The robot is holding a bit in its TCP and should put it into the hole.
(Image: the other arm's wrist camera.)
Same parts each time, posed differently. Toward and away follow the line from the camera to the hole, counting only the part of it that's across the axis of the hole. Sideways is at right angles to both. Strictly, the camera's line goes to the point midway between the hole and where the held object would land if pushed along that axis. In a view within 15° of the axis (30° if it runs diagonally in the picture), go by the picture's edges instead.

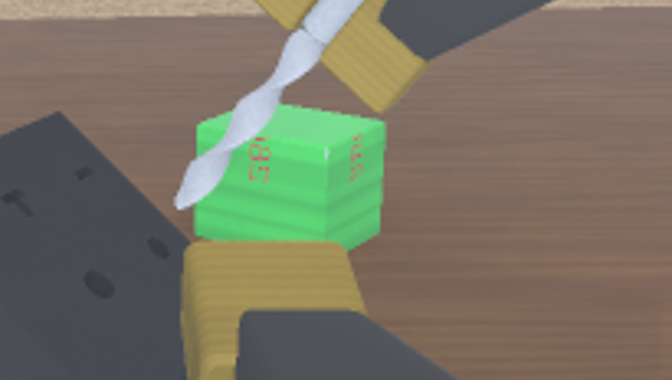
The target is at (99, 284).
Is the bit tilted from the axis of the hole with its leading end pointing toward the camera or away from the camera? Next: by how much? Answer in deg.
0°
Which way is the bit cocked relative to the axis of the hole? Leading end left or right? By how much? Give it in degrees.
0°
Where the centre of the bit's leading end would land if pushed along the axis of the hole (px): (109, 291)

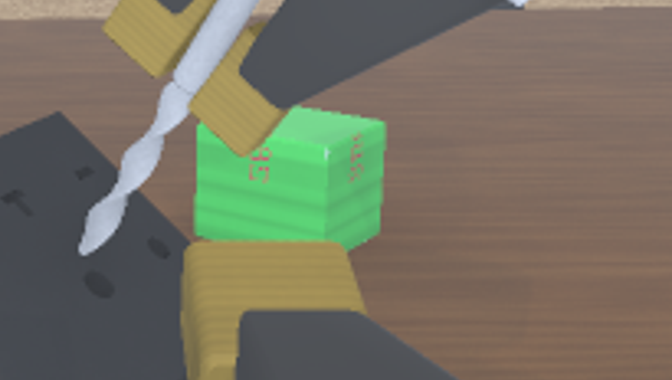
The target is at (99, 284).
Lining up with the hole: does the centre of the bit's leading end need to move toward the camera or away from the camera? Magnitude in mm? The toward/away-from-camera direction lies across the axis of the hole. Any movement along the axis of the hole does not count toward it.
Toward, 5 mm
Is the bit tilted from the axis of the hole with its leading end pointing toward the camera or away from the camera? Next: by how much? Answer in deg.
0°
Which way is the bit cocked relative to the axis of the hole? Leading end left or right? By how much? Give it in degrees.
Right, 5°
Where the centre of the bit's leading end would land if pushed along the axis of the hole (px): (84, 249)

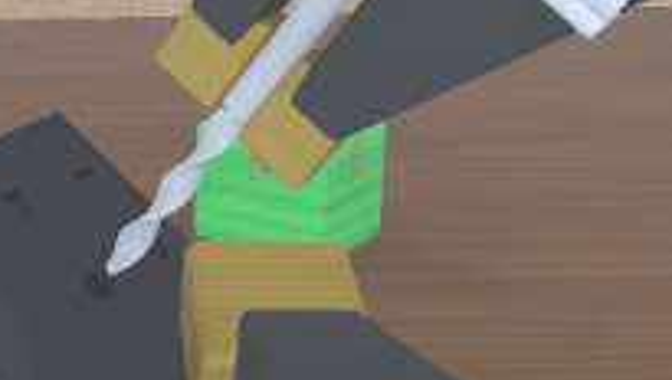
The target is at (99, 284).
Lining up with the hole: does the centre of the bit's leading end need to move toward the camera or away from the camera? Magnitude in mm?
0 mm
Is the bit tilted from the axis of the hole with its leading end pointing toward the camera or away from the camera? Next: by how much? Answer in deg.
0°
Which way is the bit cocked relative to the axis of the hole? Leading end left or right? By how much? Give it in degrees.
0°
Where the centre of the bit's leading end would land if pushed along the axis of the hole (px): (99, 284)
